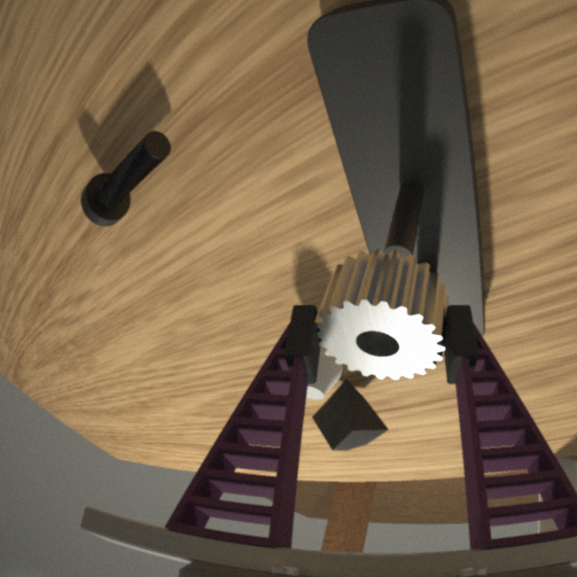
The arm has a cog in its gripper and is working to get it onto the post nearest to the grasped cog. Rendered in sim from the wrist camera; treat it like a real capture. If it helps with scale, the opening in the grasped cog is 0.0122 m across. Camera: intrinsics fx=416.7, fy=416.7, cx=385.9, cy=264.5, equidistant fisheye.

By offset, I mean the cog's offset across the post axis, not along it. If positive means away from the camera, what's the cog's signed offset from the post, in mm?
-1.1 mm
